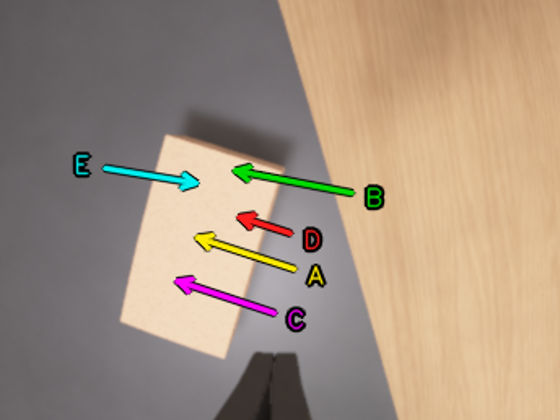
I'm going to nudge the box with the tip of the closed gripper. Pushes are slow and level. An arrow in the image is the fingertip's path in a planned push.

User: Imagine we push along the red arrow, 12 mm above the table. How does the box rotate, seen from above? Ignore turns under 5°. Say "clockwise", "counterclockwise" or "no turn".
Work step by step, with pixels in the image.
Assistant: The push goes from (290, 233) to (239, 217).
In the image, it goes mostly left.
The center of mass is at (201, 244). Projected to the push's height, it's at (204, 241).
The push's line passes above the center of mass.
Pushing left, above the center of mass, turns it counterclockwise.
Answer: counterclockwise
